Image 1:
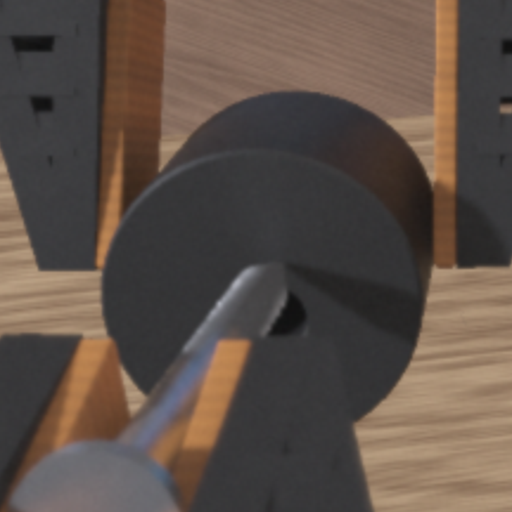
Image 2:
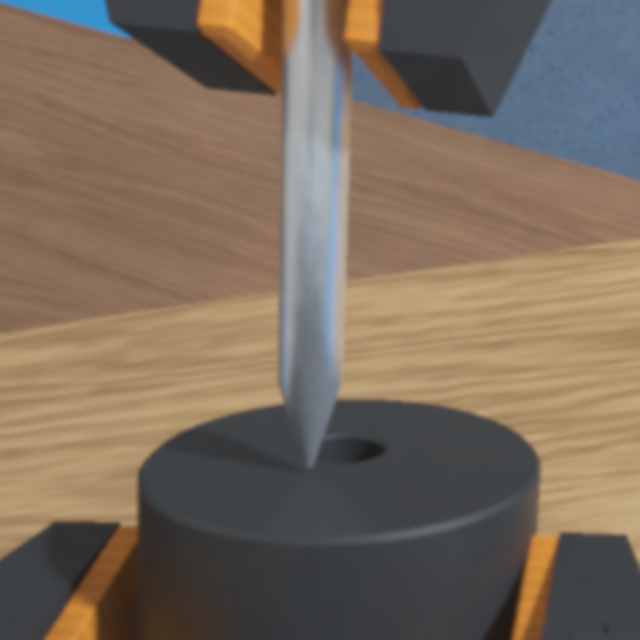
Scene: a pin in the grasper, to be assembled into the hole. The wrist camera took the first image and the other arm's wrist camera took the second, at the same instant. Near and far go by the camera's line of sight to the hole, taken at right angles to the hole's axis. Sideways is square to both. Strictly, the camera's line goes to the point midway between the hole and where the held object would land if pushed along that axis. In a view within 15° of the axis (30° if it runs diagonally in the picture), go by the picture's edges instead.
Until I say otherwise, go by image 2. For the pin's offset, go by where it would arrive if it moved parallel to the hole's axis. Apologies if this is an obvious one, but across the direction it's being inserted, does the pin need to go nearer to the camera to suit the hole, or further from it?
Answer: further

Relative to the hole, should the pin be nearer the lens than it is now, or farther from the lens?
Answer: Farther

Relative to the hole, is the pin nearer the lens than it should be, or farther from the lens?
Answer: Nearer

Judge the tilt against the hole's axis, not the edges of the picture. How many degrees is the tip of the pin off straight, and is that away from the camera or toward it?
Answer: 5.3°, away from the camera

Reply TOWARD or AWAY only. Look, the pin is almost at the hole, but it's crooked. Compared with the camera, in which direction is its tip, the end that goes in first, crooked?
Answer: AWAY

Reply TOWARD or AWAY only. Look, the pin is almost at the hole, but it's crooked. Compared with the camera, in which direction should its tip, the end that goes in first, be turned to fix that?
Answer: TOWARD

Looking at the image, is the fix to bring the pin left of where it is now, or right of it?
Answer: The fix is to bring it right.

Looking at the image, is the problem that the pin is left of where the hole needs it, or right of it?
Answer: It's left of it.

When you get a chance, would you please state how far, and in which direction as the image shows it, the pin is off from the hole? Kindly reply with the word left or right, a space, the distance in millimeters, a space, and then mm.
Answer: left 2.2 mm
